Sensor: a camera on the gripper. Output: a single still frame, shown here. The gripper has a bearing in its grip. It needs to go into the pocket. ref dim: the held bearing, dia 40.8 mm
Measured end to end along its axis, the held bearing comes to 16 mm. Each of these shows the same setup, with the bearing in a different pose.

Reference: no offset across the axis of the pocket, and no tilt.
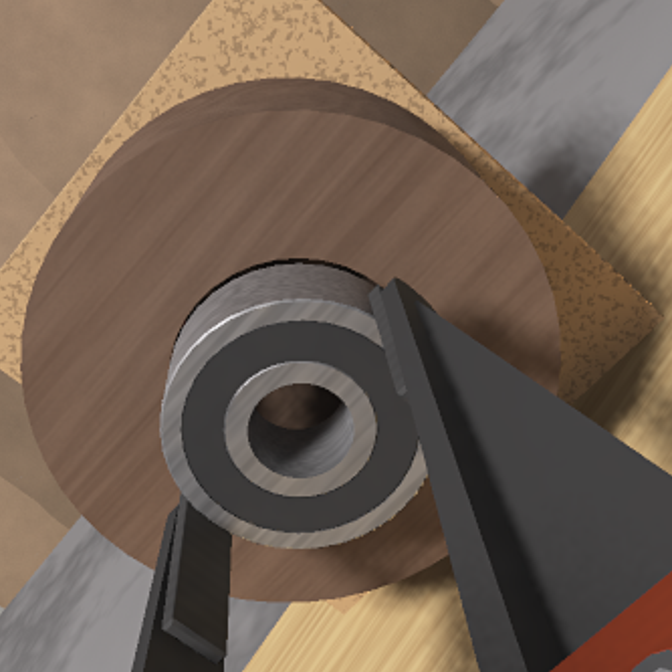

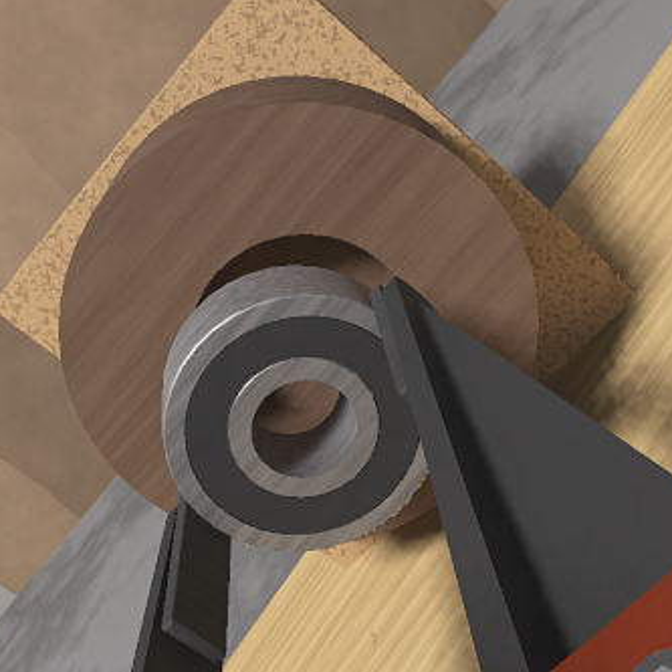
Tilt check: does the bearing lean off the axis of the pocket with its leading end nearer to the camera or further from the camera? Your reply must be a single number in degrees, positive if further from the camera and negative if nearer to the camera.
3

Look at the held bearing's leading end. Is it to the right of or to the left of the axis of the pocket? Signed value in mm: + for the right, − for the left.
-2.6

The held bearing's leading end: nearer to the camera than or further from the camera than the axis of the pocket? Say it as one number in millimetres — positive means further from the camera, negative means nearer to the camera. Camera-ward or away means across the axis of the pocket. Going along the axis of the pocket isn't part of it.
-1.8

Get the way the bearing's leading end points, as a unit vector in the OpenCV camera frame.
[-0.09, -0.33, 0.94]

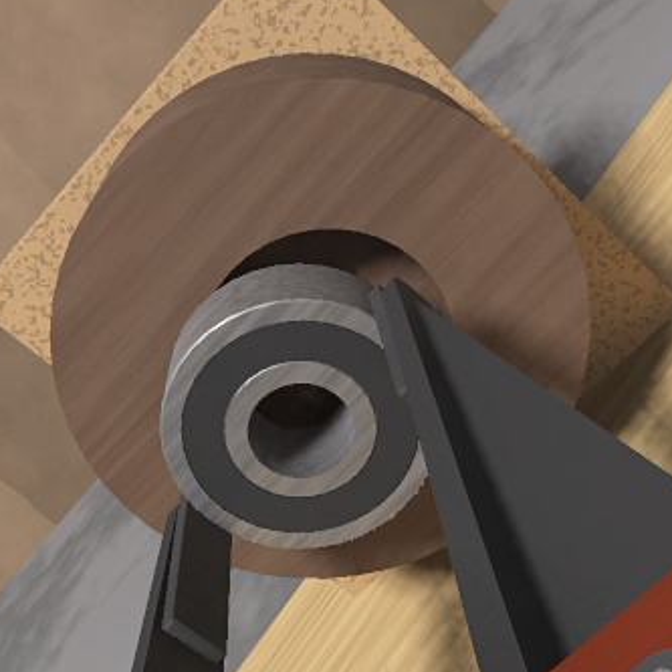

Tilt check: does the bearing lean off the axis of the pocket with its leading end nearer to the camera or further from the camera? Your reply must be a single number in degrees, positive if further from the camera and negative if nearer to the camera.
0

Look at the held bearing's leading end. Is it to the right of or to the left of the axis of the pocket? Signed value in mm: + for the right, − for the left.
-5.4

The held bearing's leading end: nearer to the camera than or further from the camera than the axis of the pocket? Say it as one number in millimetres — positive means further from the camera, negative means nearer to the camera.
3.4

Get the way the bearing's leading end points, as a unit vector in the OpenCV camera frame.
[0.00, -0.39, 0.92]

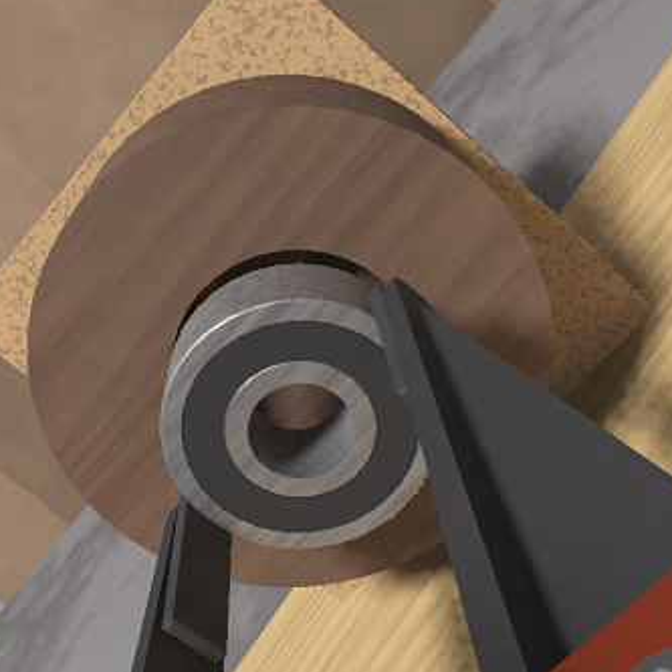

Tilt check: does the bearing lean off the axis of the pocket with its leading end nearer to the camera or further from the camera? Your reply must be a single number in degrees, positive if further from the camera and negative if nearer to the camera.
0

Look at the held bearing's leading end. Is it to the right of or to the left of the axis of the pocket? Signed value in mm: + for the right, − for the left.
-0.1

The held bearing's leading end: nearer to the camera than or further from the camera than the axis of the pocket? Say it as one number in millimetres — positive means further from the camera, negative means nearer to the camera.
-0.1

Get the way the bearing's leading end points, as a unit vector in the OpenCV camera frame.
[0.00, -0.39, 0.92]

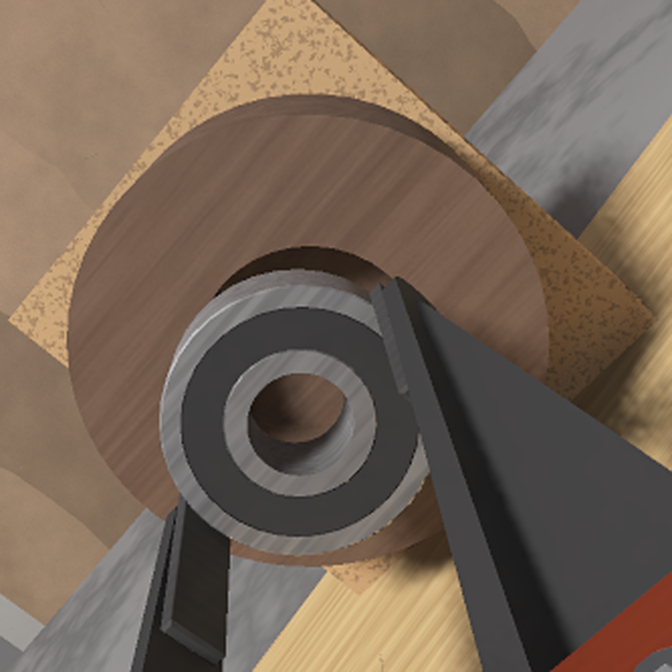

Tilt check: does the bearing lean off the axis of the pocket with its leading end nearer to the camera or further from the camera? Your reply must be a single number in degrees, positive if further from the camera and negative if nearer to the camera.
8

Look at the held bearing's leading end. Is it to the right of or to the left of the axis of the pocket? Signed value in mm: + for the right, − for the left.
-2.1

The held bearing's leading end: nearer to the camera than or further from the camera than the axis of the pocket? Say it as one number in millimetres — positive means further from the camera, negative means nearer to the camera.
-1.3

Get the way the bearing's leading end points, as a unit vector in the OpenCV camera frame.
[-0.01, -0.22, 0.98]

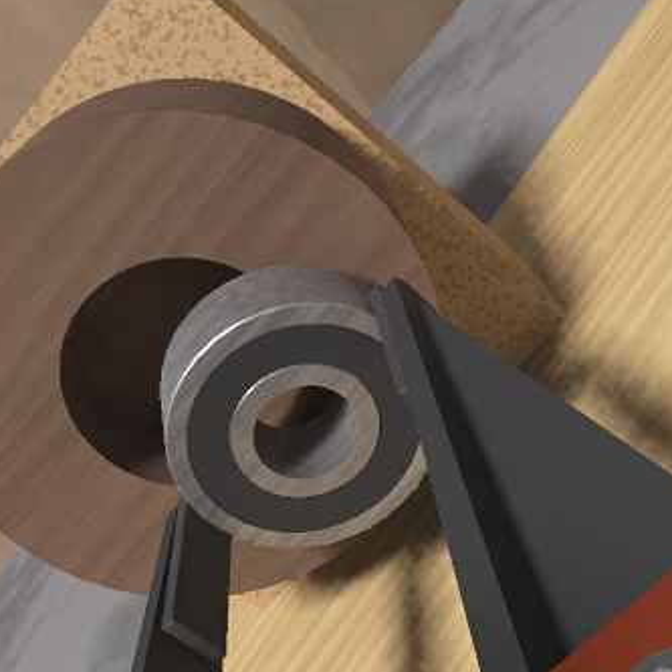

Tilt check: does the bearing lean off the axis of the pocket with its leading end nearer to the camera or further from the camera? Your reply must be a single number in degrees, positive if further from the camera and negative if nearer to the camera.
-1

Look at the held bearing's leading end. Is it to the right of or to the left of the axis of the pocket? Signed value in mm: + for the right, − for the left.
16.7

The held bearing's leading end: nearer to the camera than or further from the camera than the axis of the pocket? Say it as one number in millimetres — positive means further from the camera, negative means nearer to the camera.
-1.4

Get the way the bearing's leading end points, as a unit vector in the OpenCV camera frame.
[-0.13, -0.41, 0.90]

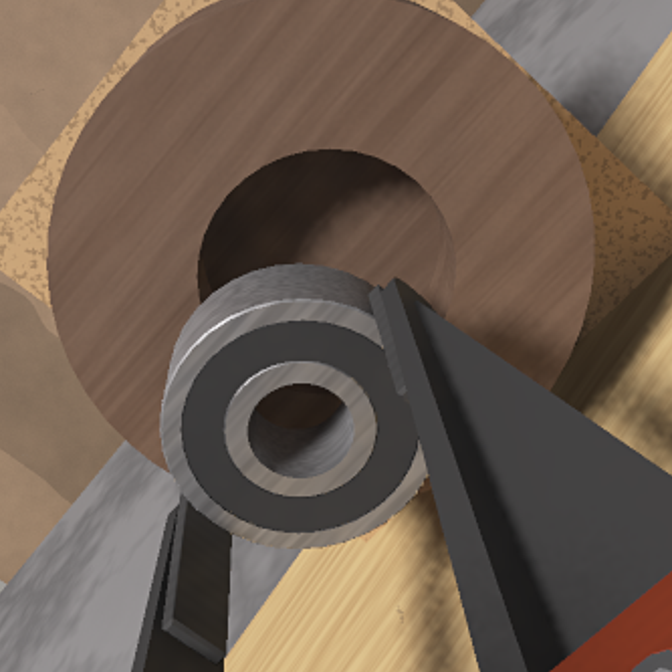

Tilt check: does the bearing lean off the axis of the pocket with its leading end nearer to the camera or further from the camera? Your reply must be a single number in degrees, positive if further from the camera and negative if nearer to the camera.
0

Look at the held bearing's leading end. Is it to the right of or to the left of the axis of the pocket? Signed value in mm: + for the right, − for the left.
-6.8

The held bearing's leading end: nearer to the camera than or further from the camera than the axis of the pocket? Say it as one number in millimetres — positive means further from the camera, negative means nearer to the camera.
15.1

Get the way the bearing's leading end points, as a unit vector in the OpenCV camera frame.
[0.00, -0.39, 0.92]

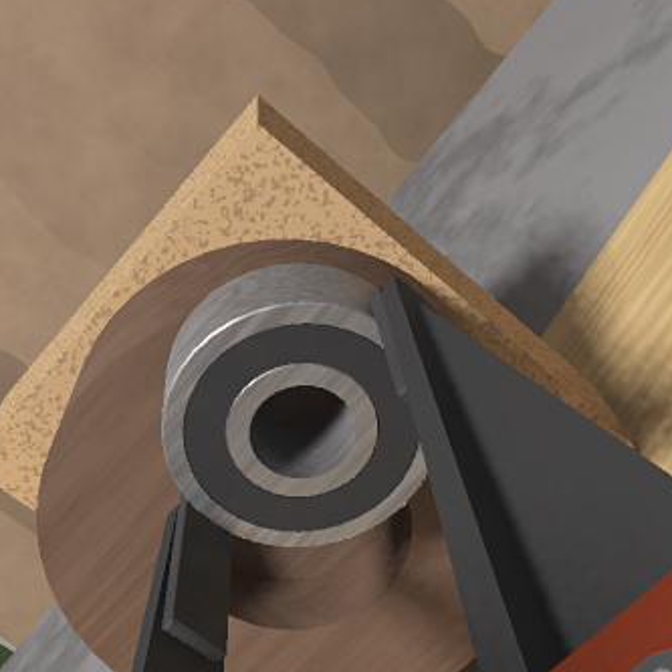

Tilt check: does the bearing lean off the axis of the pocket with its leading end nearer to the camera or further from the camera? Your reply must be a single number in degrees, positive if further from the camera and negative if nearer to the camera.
-2

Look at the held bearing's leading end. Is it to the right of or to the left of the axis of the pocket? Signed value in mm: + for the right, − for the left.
1.8

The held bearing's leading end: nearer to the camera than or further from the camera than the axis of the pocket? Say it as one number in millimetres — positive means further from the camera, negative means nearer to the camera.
-29.7

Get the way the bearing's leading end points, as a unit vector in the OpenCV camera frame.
[-0.04, -0.42, 0.91]
